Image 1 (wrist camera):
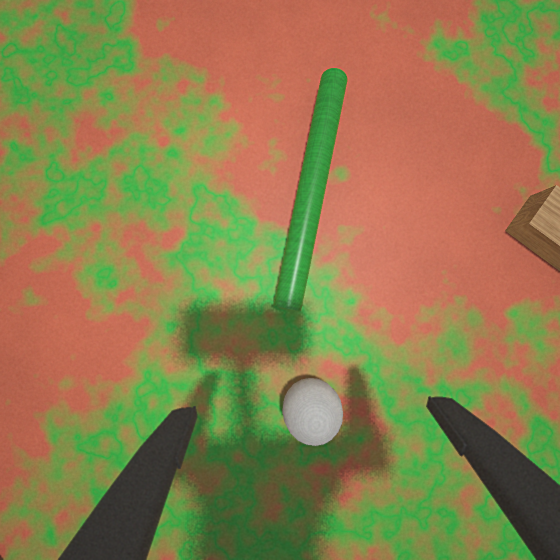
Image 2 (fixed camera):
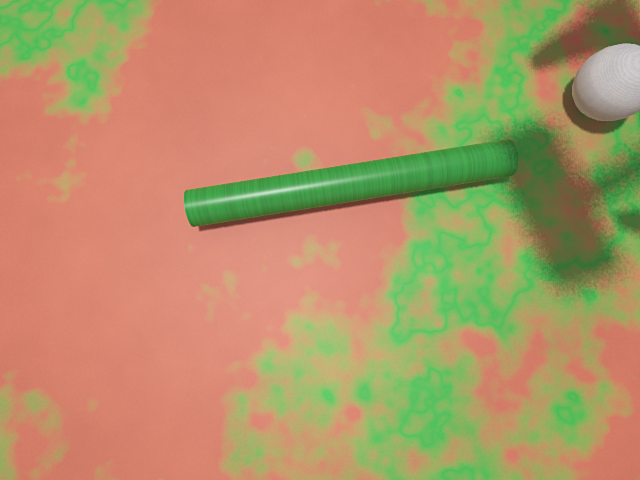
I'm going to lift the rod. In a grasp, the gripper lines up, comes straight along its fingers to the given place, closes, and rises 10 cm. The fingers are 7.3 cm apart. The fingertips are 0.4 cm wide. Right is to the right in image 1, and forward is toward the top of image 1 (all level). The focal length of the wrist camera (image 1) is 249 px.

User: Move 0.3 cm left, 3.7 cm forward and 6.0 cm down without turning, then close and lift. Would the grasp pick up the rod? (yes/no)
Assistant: yes

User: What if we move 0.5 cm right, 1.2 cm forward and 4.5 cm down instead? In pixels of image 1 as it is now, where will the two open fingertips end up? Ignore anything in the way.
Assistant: [236, 346] and [381, 340]

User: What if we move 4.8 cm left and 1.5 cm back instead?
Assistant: [40, 460] and [277, 450]
